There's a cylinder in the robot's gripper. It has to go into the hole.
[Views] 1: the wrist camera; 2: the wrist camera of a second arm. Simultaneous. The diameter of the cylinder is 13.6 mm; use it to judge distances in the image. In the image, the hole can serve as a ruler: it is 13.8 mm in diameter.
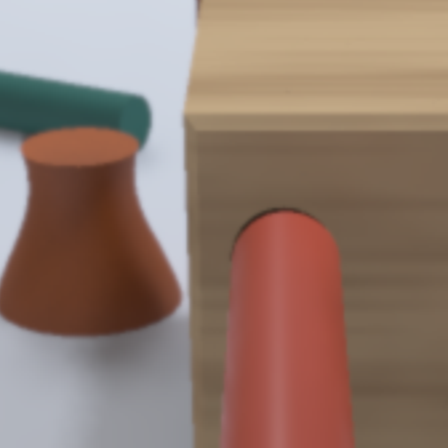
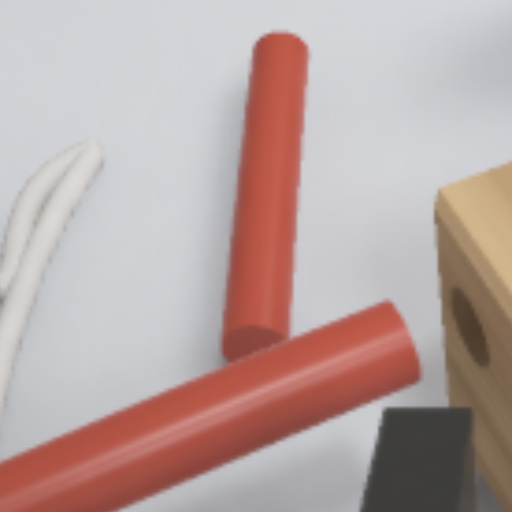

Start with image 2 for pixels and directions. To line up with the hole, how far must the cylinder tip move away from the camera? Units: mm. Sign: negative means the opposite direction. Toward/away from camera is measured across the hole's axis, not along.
3.1
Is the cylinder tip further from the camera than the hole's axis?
No
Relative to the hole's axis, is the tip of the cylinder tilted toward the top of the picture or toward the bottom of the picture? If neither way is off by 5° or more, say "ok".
ok
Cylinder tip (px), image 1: (285,264)
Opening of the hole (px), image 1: (283,257)
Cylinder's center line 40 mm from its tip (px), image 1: (286,407)
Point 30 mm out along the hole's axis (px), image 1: (283,353)
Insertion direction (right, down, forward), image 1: [0.00, -0.54, 0.84]
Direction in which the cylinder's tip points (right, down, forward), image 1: [0.00, -0.54, 0.84]
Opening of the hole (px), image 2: (469,327)
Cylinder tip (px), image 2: (402,341)
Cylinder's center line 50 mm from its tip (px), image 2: (98,469)
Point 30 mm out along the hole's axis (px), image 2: (293,400)
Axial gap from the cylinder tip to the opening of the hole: 11.5 mm
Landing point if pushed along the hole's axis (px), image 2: (469,314)
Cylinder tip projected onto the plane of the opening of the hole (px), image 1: (285,231)
